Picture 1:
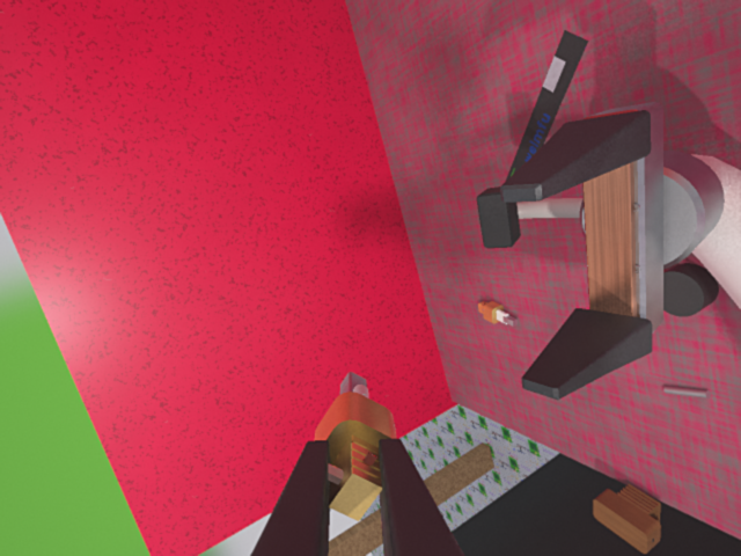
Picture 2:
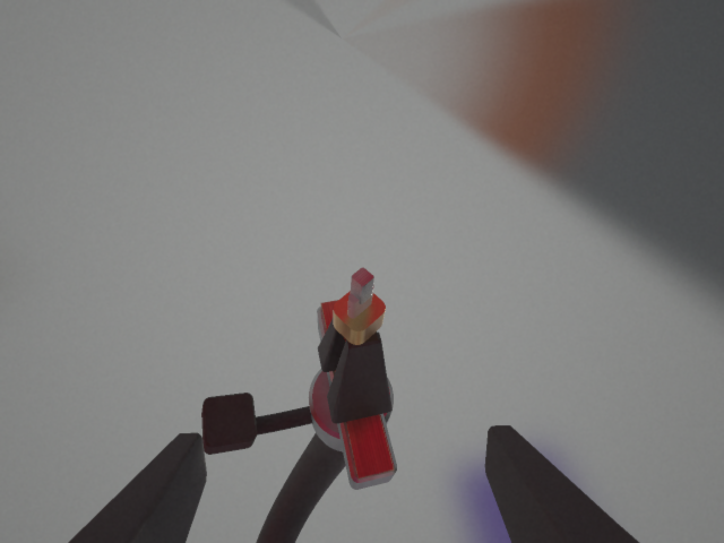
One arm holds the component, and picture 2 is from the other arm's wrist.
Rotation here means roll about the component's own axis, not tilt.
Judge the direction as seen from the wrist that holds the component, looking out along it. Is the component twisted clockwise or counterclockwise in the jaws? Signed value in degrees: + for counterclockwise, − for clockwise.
-32
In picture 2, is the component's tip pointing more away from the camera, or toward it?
toward
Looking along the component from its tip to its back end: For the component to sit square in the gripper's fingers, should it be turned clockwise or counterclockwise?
clockwise
